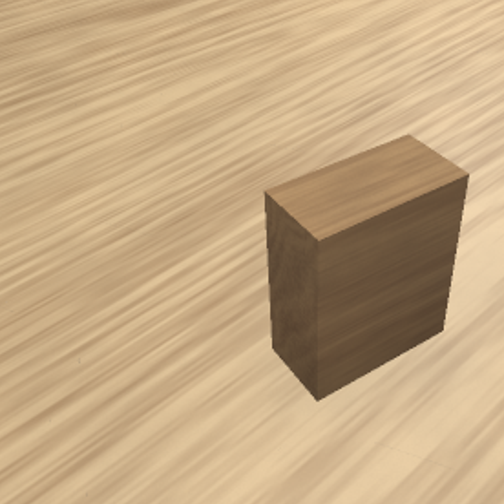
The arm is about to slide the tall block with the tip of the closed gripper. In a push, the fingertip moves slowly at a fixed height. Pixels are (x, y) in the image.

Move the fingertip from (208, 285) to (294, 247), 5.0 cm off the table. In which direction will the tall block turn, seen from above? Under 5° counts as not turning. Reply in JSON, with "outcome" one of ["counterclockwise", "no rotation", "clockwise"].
{"outcome": "clockwise"}
